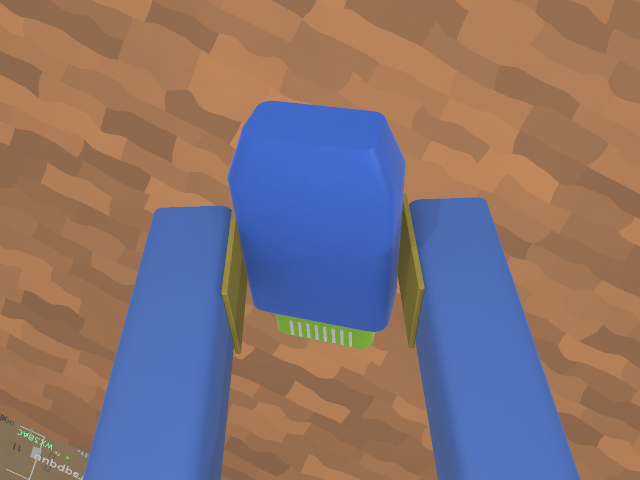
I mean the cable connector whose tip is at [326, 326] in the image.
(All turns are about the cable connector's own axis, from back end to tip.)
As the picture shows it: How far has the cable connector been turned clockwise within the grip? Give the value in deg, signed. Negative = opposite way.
17

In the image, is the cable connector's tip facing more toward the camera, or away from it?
away
